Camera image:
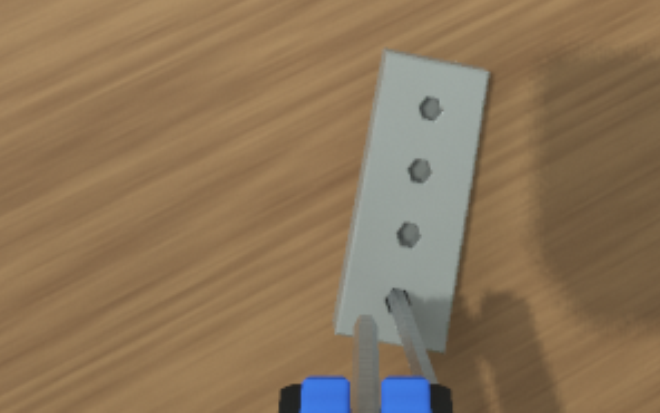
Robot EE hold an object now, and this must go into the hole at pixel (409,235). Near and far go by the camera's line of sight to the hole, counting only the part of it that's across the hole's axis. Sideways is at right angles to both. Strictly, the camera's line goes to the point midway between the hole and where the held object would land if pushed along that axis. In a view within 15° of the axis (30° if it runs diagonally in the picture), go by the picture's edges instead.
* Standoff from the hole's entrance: 26 mm
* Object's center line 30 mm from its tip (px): (365, 400)
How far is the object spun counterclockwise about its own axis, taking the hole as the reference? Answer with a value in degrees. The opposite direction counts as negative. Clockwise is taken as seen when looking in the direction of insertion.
11
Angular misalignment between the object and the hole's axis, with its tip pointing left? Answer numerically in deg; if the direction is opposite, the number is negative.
-4
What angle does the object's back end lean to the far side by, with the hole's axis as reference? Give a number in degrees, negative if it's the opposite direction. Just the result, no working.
-7
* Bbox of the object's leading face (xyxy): [354, 314, 376, 338]
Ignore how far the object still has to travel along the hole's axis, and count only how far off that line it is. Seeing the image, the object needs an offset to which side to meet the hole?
The right
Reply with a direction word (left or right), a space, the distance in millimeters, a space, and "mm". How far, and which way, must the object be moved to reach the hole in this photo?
right 12 mm
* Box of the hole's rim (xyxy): [397, 223, 420, 248]
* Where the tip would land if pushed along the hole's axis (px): (351, 267)
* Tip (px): (365, 326)
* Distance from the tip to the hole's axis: 12 mm
